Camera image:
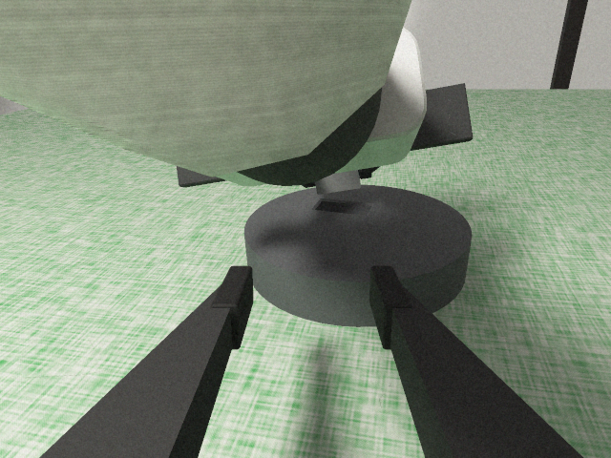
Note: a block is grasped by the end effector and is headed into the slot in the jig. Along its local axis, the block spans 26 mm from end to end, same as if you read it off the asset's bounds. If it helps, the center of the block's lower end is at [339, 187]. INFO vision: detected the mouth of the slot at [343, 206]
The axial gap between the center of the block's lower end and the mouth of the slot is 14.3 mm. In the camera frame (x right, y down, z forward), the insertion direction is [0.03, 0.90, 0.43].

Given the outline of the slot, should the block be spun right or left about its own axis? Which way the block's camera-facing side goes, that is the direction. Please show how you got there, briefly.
Across its leading end, its midline runs from [317, 191] to [360, 184]
Matched to the slot, that would run from [318, 188] to [360, 187]
So it's rolled about 16° right
Answer: left
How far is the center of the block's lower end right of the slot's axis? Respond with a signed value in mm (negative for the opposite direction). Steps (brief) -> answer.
Leading end at [339, 187], slot at [343, 206]
Gap along the axis ≈ 14.3 mm
Pushed straight in, it lands at [339, 209]
Its miss has a component of 4.0 px left
Scale that way ≈ 1.61 px/mm
Offset = 4.0 / 1.61 = 2.5 mm
Answer: -2.5
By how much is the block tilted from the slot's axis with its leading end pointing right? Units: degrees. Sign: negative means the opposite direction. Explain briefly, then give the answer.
Leading end at [339, 187]
10 mm back along its center line: [336, 172]
If it were straight, that would be at [339, 171]
The difference has a component of 2.7 px left
At about 1.69 px/mm, that's 2.7 / 1.69 = 1.6 mm
Its top leans asin(1.6 / 10) = 9° that way, so its leading end points right
Answer: +9
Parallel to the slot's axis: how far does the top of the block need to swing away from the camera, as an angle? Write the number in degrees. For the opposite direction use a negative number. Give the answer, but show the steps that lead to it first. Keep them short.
Leading end at [339, 187]
10 mm back along its center line: [336, 172]
If it were straight, that would be at [339, 171]
The difference has a component of 0.5 px toward the camera
At about 0.53 px/mm, that's 0.5 / 0.53 = 0.9 mm
Its top leans asin(0.9 / 10) = 5° that way, so its leading end points away from the camera
Answer: +5
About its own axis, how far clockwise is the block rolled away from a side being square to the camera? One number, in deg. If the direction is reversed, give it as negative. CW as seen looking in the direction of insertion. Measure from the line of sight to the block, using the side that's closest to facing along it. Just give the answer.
+4
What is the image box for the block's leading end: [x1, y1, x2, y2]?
[317, 180, 361, 194]
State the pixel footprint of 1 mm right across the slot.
1.6
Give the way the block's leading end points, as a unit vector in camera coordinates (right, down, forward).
[0.19, 0.85, 0.49]
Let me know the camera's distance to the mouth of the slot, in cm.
26.8 cm
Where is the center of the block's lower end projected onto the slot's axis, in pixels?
[343, 185]
